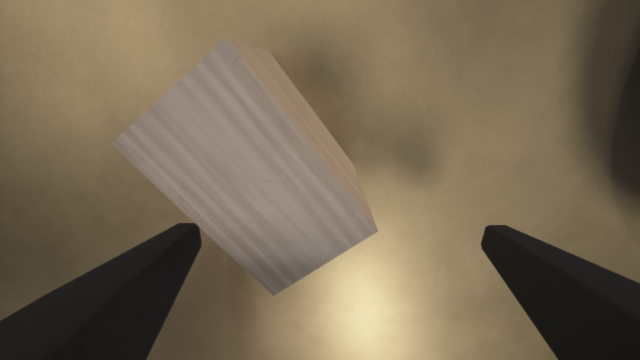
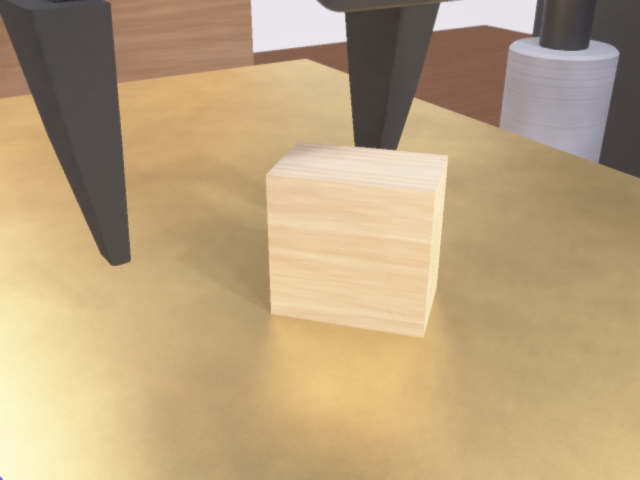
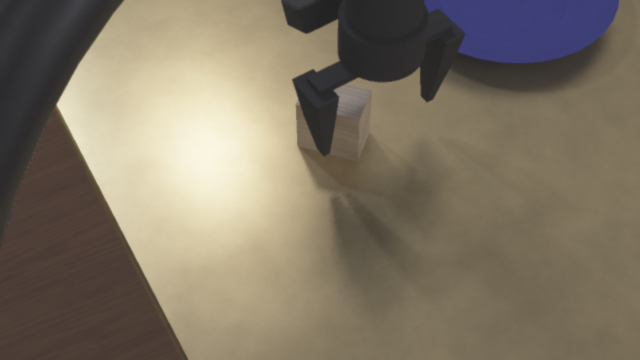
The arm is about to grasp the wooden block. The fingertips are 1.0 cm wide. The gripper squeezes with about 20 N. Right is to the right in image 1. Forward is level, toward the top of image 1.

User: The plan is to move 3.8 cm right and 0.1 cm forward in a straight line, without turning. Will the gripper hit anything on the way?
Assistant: Yes.
